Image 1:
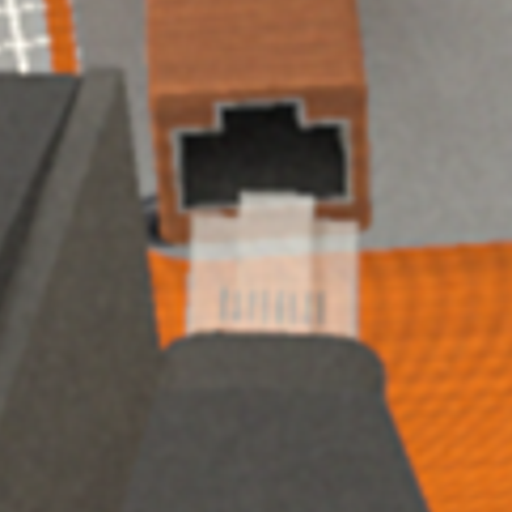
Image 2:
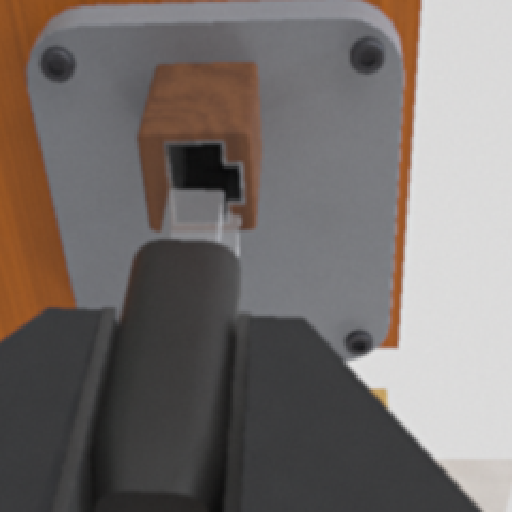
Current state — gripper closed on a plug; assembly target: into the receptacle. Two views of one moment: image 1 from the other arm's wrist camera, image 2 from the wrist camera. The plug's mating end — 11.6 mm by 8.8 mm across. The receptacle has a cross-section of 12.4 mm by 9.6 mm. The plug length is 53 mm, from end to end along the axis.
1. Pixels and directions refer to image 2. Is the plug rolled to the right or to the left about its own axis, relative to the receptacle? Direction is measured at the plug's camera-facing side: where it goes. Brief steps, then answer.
Across its leading end, its midline runs from (162, 228) to (230, 231)
Matched to the receptacle, that would run from (162, 230) to (230, 228)
So it's rolled about 5° to the right
Answer: right

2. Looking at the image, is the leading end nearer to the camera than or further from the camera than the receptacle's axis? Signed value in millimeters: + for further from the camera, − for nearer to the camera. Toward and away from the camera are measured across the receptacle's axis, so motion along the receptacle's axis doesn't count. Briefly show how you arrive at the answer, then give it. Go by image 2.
Image 2: leading end at (196, 229), receptacle at (198, 184)
Image 1: leading end at (274, 251), receptacle at (263, 165)
Let g be the gap along the axis, d the offset away from image 2's camera, and s the offset to the right in image 2
s ≈ 0.7 mm
In image 2 it looks 5.7 mm out along the axis: 0.53 g + 0.85 d = 5.7
In image 1 it looks 0.3 mm across the axis (right is positive): 0.97 d + 0.23 s = 0.3
Solving: g = 10.5 mm, d = 0.1 mm
Answer: 0.1

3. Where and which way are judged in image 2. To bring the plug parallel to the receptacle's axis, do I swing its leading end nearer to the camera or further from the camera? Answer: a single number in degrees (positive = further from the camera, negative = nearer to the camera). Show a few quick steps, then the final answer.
Leading end at (196, 229)
30 mm back along its center line: (176, 375)
If it were straight, that would be at (171, 389)
The difference has a component of 14.7 px nearer to the camera
At about 6.87 px/mm, that's 14.7 / 6.87 = 2.1 mm
Its rear end leans asin(2.1 / 30) = 4° that way, so its leading end points further from the camera
Answer: -4

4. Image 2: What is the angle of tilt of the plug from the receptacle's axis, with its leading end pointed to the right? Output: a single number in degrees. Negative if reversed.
0
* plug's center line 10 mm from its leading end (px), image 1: (271, 345)
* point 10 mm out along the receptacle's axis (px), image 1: (269, 254)
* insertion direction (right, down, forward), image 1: [-0.18, -0.67, 0.72]
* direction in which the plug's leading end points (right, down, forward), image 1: [-0.11, -0.66, 0.74]
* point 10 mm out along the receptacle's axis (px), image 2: (191, 225)
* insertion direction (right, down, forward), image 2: [0.04, -0.68, 0.73]
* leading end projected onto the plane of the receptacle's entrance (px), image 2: (203, 186)
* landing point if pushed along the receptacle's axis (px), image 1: (267, 158)

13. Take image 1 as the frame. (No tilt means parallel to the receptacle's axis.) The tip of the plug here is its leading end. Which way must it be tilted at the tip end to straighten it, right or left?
left

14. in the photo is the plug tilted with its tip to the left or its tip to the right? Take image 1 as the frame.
right
